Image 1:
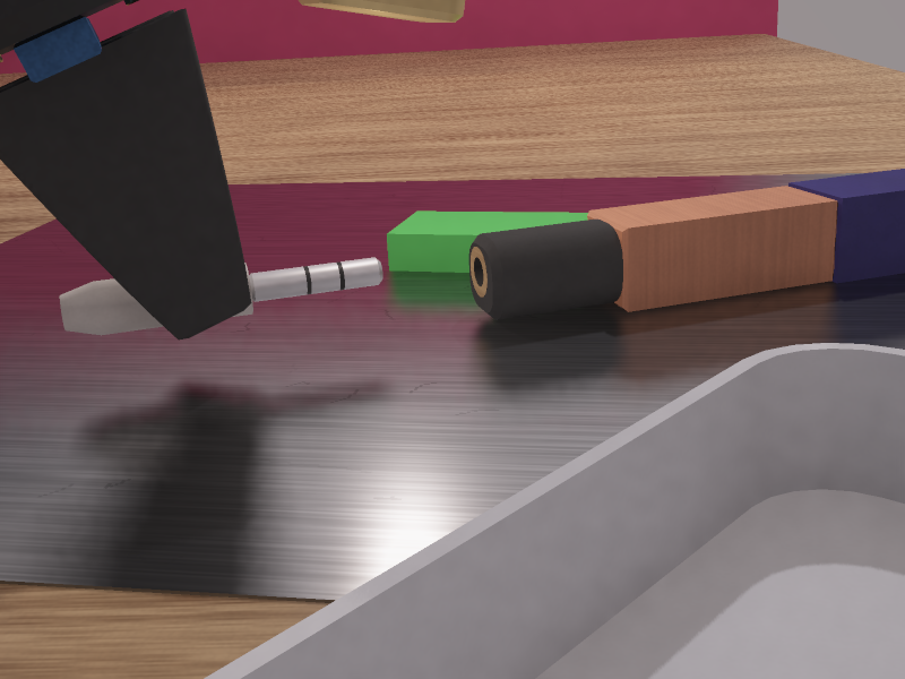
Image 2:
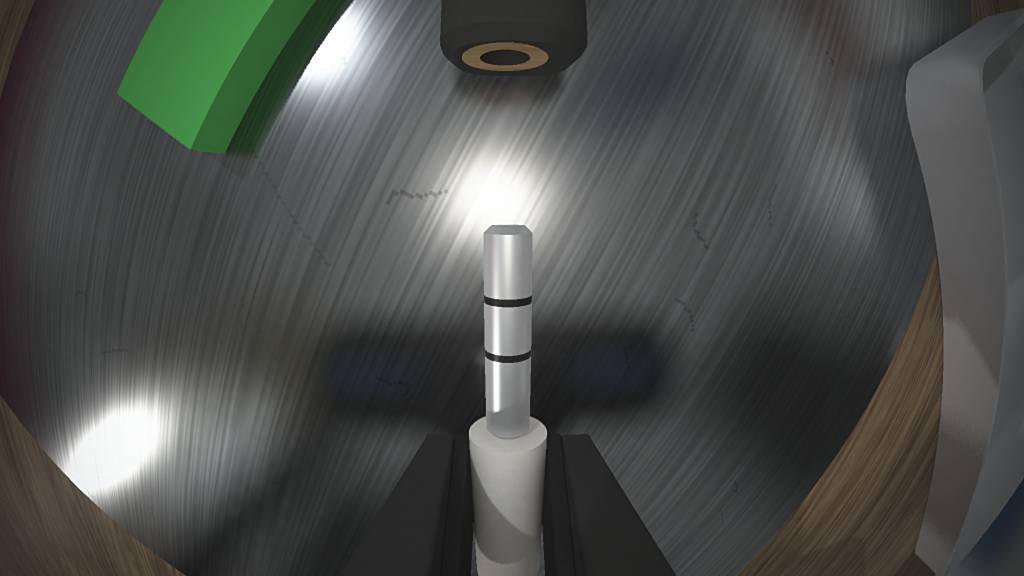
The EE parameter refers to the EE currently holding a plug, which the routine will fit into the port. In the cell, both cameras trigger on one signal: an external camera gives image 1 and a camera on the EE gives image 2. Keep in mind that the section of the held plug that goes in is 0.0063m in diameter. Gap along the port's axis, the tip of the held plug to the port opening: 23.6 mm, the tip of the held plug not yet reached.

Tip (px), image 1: [380, 270]
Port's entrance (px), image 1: [478, 271]
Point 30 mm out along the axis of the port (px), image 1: [354, 289]
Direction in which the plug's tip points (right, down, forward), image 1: [0.95, -0.14, 0.26]
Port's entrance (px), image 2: [505, 57]
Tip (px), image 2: [507, 225]
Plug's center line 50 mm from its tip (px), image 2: [507, 525]
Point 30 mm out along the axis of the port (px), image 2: [505, 270]
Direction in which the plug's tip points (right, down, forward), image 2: [0.00, -0.98, -0.20]
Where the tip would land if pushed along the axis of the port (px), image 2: [507, 49]
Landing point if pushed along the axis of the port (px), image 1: [478, 257]

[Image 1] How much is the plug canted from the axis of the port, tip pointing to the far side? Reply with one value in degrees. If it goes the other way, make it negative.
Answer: 0

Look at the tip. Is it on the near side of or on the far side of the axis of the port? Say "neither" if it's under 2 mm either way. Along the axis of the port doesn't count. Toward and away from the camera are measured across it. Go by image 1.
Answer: neither

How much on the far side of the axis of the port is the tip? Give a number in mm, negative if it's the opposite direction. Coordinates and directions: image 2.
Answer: -4

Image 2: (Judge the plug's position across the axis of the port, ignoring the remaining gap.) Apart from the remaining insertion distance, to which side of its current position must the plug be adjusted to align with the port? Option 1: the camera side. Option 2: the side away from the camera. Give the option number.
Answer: 2

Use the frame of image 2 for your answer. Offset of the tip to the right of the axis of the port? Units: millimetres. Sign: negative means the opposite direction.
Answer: 0
